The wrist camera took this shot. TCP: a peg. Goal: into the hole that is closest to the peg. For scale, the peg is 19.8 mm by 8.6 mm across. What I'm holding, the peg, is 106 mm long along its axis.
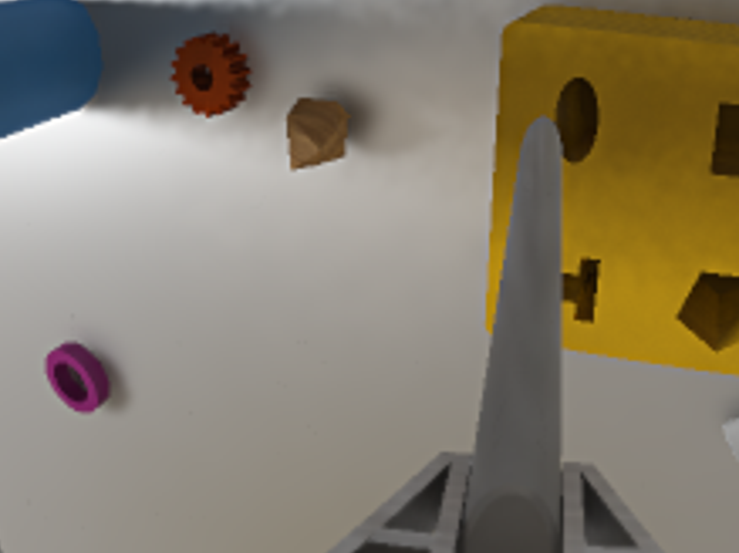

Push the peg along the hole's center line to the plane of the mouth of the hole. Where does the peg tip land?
[577, 114]
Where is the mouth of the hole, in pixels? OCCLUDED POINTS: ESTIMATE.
[576, 120]
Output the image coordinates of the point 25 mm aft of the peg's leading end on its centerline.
[536, 210]
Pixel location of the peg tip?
[540, 162]
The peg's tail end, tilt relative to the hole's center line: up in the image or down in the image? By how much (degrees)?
1° down
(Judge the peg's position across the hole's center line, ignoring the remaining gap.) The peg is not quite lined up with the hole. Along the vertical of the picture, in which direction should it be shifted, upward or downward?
Downward
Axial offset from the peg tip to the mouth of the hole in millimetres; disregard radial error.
Hard to tell from this far: roughly 26 to 47 mm. A closer look would settle it.
